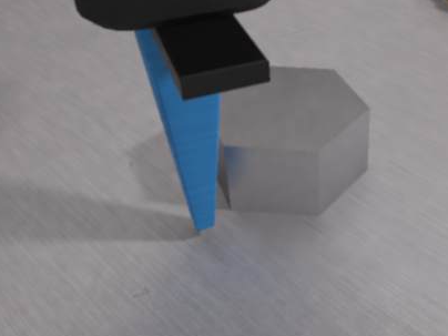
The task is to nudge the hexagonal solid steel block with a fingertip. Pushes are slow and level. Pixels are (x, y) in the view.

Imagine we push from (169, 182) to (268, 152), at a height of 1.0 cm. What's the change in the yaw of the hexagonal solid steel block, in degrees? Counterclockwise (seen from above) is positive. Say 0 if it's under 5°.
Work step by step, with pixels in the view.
In the view, it goes mostly right.
The center of mass is at (285, 135). Projected to the push's height, it's at (286, 147).
The push's line passes through the center of mass.
Pushing right, through the center of mass, slides it with almost no turn.
Answer: 0
